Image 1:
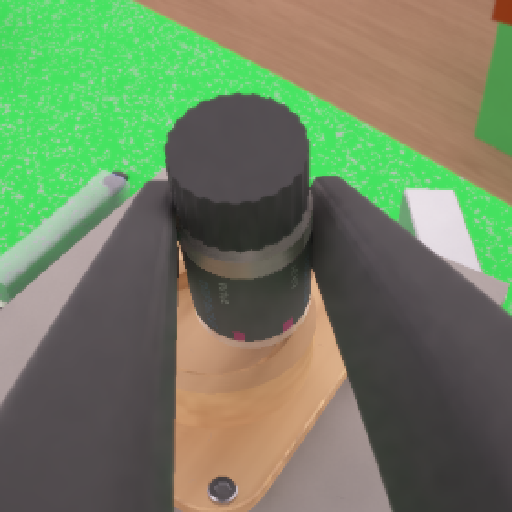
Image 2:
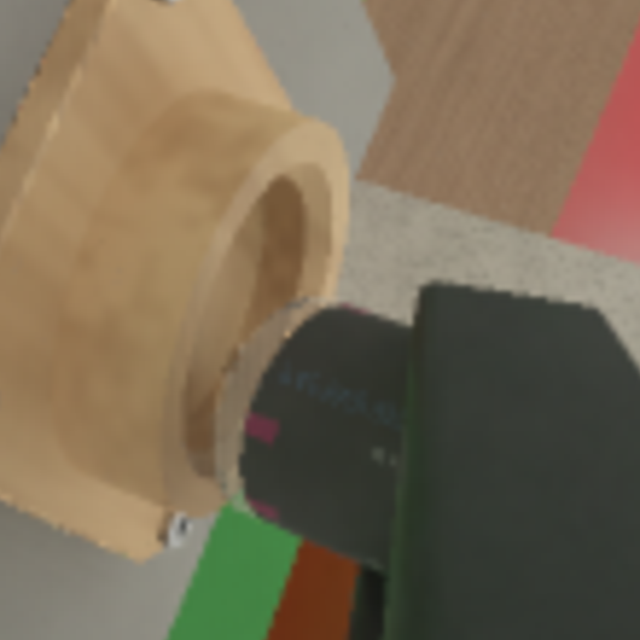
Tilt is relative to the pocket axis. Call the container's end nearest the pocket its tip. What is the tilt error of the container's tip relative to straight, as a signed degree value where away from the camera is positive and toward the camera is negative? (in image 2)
+14.4°
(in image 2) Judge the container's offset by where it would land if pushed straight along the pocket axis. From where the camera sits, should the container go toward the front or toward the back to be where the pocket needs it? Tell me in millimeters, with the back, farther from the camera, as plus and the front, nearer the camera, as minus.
-3.2 mm
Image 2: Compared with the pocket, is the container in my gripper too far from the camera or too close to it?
It's too far from the camera.
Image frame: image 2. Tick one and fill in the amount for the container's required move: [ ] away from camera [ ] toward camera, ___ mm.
Toward camera, 3.2 mm
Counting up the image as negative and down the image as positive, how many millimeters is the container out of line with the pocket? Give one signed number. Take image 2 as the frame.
+6.7 mm
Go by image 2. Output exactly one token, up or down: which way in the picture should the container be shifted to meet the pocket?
up
